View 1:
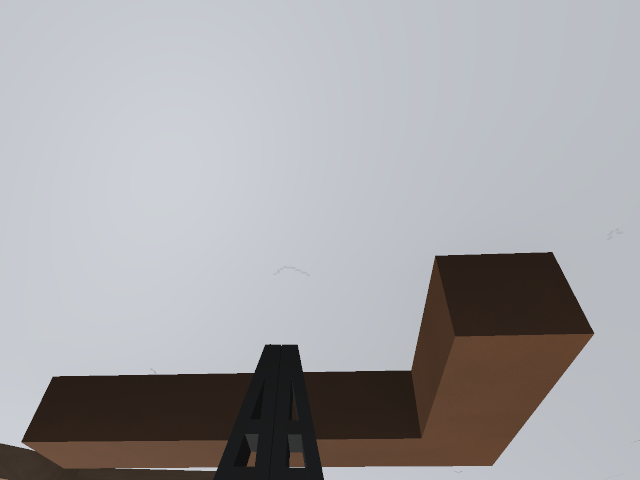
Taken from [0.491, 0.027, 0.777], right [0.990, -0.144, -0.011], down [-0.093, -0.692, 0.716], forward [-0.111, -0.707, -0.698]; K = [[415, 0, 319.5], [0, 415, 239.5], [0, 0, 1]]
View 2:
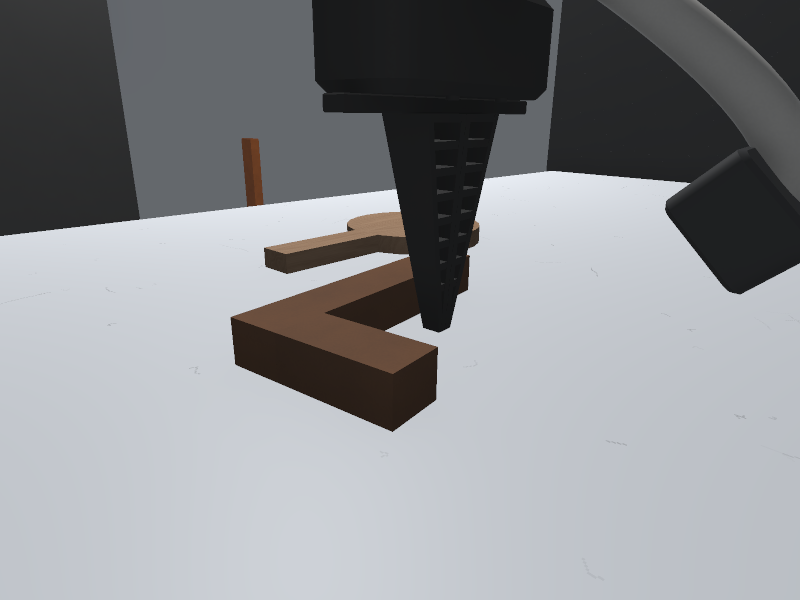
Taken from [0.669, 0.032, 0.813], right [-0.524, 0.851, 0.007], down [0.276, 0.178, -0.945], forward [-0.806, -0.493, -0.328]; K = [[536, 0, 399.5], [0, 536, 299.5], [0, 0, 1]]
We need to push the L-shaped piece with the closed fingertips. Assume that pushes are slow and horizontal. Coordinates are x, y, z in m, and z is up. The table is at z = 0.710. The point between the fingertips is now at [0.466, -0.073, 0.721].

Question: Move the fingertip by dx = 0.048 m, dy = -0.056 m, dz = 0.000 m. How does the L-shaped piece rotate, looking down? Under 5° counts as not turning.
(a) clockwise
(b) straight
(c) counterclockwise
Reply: a
